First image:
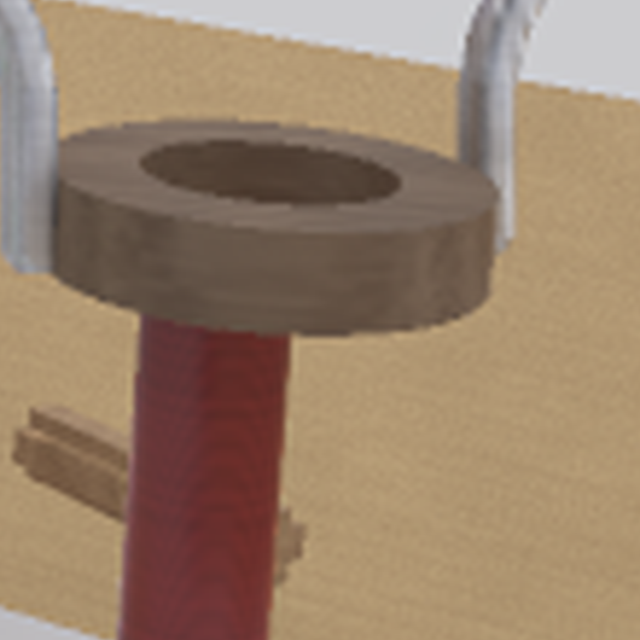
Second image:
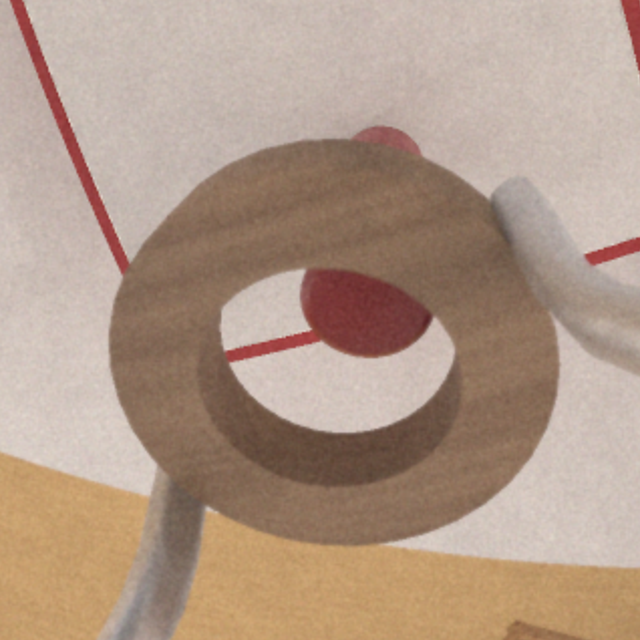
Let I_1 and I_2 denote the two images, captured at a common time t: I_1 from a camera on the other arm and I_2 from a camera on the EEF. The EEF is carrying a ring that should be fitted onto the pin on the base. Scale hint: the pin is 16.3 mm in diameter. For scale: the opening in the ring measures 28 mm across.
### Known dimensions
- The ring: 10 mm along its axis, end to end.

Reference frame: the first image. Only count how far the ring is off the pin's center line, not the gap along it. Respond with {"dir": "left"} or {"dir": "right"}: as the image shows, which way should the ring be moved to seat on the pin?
{"dir": "left"}

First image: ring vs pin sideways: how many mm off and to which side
4.5 mm, right

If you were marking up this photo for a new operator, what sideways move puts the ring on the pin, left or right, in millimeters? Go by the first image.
Left, 4.5 mm

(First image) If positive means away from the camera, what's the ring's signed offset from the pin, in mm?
+2.6 mm
